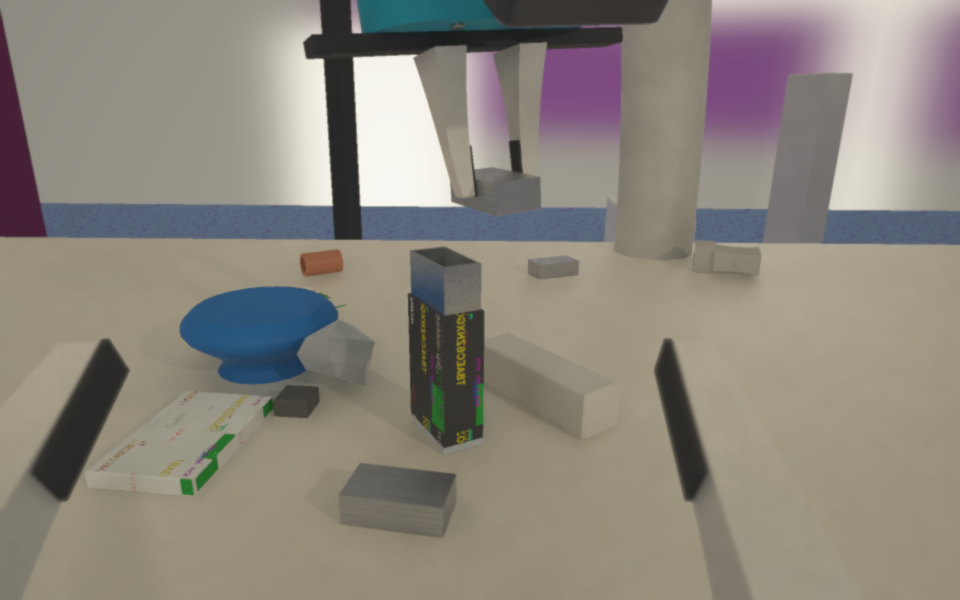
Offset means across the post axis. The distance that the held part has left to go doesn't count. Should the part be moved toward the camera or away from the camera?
toward the camera
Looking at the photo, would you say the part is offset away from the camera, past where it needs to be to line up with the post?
Yes
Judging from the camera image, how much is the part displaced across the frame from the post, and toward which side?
19.7 mm toward the right
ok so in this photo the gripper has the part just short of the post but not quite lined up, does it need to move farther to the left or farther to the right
farther to the left
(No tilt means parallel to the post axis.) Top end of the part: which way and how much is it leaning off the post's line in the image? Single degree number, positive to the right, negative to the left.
-4°
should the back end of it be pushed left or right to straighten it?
right
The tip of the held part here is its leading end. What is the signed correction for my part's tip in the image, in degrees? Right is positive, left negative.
-4°
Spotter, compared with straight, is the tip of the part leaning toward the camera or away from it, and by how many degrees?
Away from the camera, 2°
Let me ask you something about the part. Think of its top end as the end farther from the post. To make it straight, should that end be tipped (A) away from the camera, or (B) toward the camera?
A
